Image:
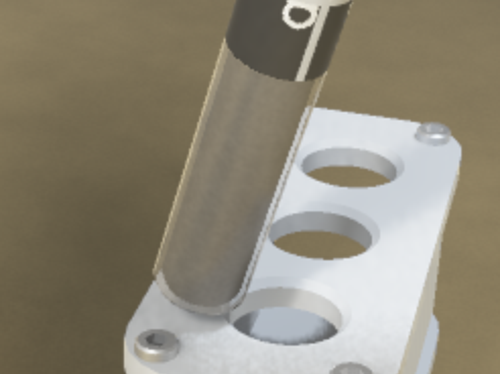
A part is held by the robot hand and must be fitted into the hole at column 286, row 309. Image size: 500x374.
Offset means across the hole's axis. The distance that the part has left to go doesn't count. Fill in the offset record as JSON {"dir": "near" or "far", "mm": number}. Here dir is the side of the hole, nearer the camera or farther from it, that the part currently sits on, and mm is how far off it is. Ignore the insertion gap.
{"dir": "near", "mm": 1.5}

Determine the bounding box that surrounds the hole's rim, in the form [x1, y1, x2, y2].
[230, 280, 343, 340]

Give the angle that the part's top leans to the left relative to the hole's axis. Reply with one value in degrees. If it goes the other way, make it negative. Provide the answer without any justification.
-13

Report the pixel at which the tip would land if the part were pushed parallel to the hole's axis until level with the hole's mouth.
[197, 310]

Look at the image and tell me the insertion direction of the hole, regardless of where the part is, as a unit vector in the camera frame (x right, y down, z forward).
[-0.05, 0.86, 0.51]

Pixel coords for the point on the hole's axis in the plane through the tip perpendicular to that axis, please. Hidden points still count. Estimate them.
[288, 285]

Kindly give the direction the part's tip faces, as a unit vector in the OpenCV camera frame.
[-0.27, 0.73, 0.62]

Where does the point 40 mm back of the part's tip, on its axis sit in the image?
[278, 45]

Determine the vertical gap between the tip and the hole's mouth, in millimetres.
4.0 mm

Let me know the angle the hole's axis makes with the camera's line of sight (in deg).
58 degrees

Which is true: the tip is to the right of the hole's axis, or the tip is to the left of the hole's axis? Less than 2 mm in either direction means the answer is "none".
left

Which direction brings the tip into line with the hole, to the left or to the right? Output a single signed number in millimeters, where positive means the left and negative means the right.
-12.4

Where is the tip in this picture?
[198, 285]

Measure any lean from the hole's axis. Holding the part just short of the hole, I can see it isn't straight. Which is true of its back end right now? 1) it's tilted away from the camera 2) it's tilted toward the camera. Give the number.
2

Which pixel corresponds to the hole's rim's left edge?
[229, 306]
